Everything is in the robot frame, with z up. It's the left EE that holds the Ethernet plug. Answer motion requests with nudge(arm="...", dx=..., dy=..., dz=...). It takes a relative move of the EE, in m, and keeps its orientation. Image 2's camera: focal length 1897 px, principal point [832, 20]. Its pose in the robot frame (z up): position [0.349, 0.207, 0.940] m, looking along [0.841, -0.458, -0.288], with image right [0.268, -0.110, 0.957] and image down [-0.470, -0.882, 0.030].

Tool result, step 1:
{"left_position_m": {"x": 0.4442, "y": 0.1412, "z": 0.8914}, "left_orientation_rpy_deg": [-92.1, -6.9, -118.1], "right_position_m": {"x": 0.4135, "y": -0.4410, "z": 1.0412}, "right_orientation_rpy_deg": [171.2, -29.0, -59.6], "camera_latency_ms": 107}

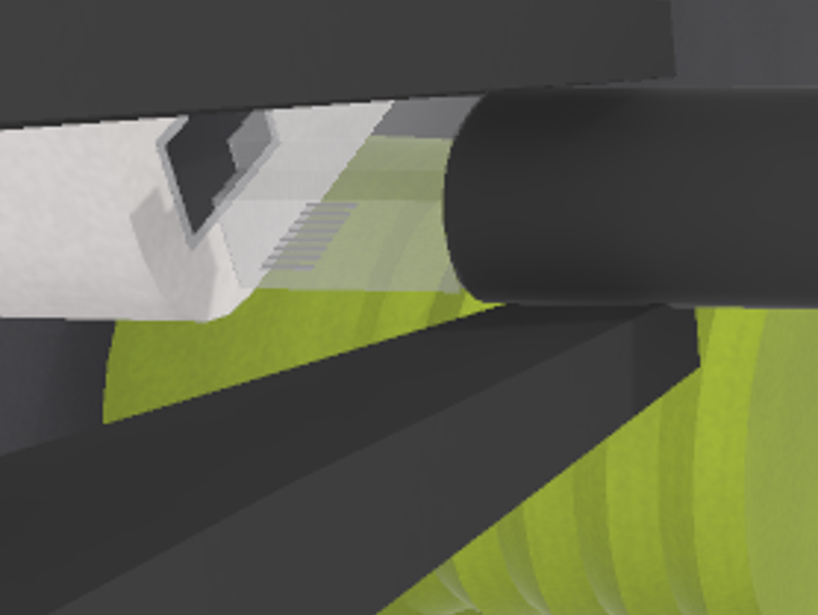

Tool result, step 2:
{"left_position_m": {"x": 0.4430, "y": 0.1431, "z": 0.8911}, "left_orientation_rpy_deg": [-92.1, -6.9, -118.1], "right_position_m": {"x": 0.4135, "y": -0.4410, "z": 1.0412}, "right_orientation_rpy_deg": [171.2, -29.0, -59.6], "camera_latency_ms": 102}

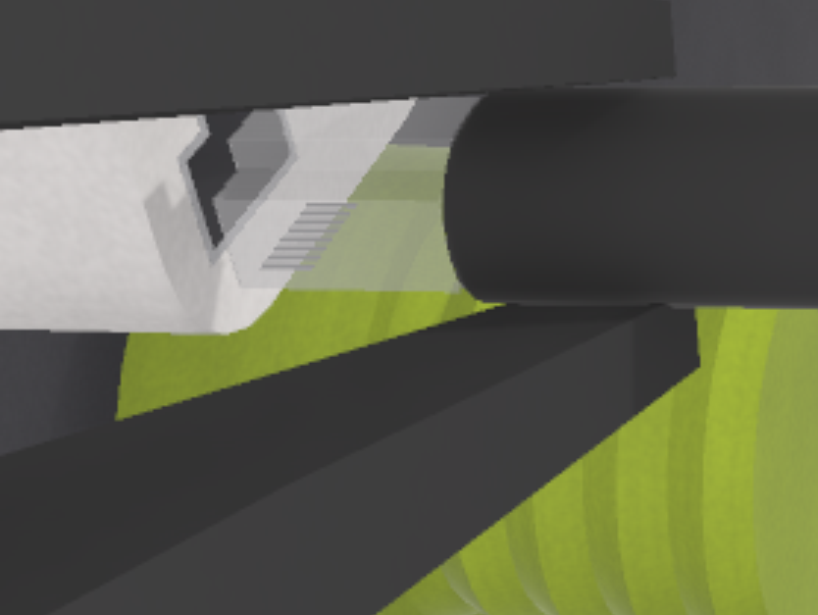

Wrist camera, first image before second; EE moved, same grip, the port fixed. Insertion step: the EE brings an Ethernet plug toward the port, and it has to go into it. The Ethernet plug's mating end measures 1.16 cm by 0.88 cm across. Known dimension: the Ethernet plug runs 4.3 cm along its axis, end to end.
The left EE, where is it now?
{"x": 0.4430, "y": 0.1431, "z": 0.8911}
